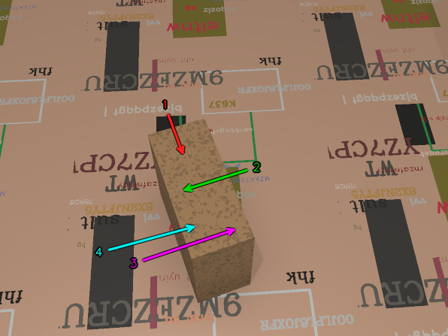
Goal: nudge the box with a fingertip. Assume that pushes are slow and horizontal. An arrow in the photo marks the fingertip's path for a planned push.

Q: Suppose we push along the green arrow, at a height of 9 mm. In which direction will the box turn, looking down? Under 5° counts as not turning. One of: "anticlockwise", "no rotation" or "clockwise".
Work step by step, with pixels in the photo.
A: The push goes from [246, 170] to [185, 189].
In the photo, it goes mostly left.
The center of mass is at [201, 212]. Projected to the push's height, it's at [202, 231].
The push's line passes above the center of mass.
Pushing left, above the center of mass, turns it counterclockwise.
Answer: anticlockwise
